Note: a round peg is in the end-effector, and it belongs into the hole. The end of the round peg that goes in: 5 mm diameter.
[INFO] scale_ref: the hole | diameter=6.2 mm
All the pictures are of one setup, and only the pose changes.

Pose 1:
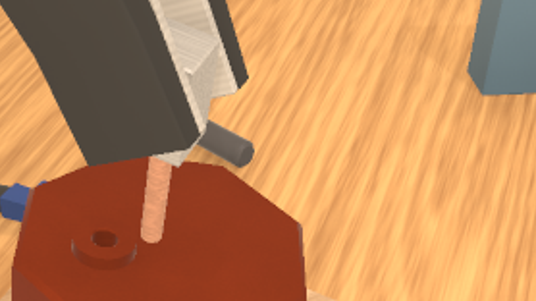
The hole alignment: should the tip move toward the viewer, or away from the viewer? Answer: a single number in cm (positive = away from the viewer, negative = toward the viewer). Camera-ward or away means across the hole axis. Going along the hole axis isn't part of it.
0.33
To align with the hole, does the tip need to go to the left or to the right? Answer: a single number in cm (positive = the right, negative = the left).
-1.06
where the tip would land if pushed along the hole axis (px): [148, 252]
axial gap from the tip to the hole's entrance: 0.49 cm

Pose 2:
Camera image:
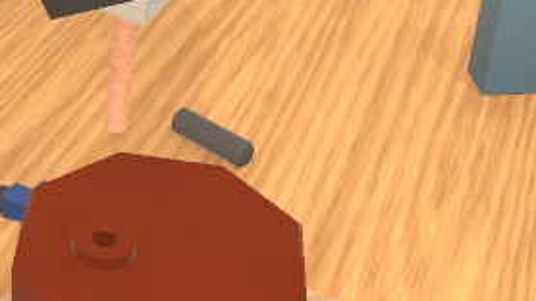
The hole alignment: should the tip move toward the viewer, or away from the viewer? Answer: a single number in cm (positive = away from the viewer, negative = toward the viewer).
0.00
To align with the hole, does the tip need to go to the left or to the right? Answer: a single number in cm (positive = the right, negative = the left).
0.00
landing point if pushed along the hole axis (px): [104, 237]
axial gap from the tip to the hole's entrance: 3.07 cm

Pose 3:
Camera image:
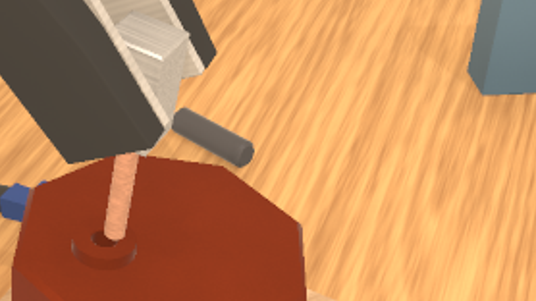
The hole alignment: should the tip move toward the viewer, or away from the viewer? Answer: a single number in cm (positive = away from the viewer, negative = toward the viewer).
-0.12
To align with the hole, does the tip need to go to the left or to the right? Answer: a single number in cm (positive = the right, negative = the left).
-0.21
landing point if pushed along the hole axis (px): [114, 235]
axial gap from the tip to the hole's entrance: 0.02 cm
